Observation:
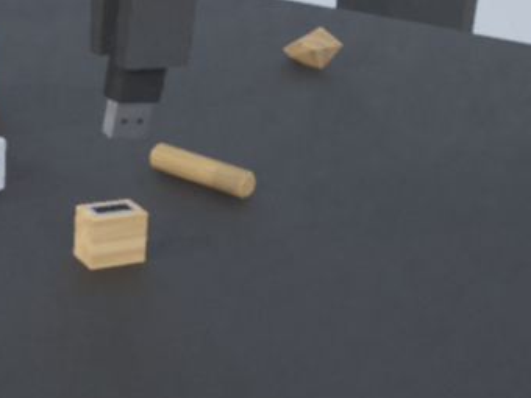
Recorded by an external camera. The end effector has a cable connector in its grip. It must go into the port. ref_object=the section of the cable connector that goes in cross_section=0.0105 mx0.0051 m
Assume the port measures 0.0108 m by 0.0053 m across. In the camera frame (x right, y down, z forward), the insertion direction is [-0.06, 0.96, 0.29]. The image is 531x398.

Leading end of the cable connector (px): x=124, y=135
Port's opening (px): x=111, y=208
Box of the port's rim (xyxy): [89, 203, 134, 214]
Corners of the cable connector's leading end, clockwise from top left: x=102, y=131, x=137, y=131, x=146, y=138, x=110, y=139
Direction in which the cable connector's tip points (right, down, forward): [-0.18, 0.92, 0.36]
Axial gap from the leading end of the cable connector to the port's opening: 21.4 mm
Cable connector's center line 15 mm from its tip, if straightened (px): x=127, y=79
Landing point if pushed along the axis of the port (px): x=119, y=212

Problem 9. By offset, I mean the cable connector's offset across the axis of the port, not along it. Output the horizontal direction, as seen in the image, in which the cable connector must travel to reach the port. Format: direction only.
left

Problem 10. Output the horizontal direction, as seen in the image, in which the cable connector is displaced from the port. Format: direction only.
right

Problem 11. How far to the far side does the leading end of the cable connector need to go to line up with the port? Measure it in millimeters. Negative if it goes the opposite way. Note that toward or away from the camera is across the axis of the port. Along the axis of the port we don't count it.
2.1
